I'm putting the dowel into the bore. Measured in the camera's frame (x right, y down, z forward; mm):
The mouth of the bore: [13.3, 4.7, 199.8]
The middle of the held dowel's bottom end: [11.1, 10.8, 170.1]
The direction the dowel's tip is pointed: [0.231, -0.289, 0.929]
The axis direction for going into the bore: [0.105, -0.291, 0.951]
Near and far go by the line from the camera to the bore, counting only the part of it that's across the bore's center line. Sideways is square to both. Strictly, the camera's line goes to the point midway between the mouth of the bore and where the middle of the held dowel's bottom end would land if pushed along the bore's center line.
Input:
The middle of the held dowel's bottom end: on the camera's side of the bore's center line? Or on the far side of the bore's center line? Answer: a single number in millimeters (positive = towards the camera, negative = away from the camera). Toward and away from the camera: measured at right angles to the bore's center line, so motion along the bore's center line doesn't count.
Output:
3.0

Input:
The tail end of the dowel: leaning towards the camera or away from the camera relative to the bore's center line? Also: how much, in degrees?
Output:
away, 1°

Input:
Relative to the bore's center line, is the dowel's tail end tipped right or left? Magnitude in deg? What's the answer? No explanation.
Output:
left, 7°

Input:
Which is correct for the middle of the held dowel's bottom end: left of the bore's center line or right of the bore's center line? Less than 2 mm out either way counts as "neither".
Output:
neither
